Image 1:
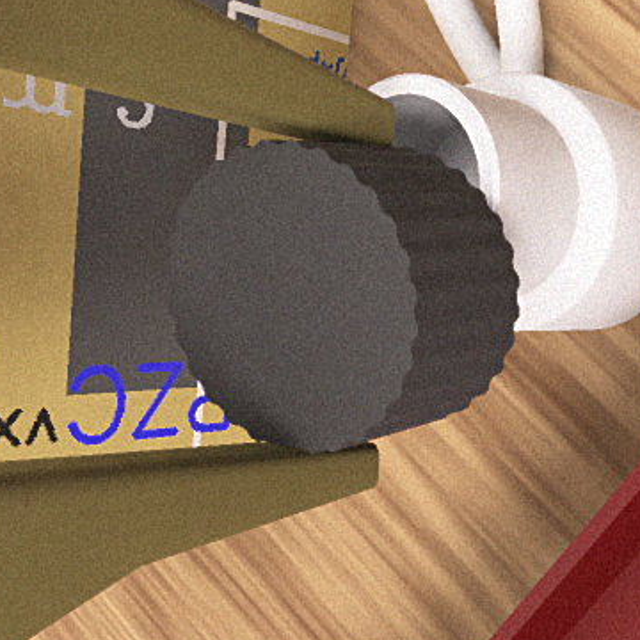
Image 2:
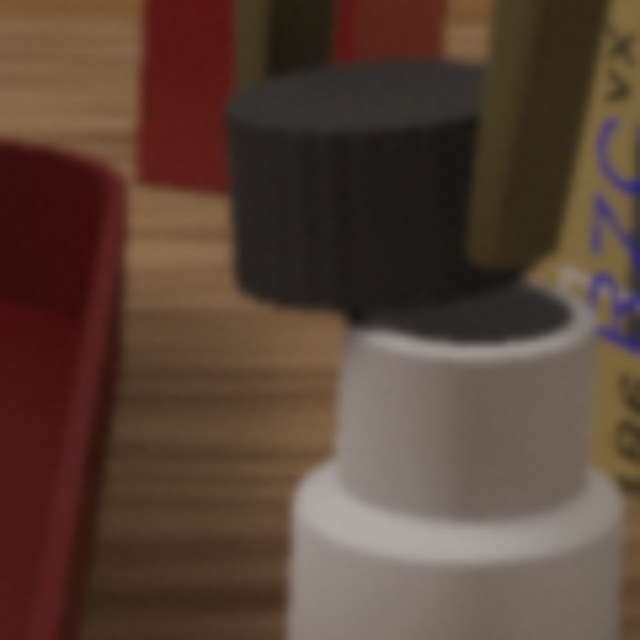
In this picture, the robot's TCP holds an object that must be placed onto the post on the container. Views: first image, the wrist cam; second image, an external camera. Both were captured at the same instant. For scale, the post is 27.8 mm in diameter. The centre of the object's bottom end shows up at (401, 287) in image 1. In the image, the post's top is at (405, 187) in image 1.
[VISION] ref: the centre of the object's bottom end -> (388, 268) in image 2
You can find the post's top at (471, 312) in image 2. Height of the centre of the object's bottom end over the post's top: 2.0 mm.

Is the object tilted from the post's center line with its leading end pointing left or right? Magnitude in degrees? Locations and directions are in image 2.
5.9° right
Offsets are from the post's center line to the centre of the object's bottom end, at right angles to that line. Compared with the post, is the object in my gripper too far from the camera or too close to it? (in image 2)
It's too far from the camera.
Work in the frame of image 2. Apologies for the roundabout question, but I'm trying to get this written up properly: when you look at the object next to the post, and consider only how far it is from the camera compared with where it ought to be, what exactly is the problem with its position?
It's too far from the camera
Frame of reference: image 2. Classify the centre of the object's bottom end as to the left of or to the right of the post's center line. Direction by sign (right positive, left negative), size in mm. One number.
-9.4
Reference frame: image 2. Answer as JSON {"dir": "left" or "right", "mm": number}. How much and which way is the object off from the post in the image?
{"dir": "left", "mm": 9.4}
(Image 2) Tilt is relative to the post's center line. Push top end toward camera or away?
toward
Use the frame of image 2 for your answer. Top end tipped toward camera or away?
away
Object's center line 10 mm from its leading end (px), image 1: (347, 293)
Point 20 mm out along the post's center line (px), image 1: (282, 168)
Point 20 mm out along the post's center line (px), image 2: (481, 134)
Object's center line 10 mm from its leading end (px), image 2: (383, 181)
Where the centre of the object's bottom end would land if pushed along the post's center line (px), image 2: (387, 286)
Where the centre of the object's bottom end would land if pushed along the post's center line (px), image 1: (412, 288)
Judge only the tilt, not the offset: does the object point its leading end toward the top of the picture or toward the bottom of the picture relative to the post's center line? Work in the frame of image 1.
Up
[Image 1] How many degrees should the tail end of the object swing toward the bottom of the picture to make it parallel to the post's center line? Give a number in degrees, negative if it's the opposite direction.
-5.2
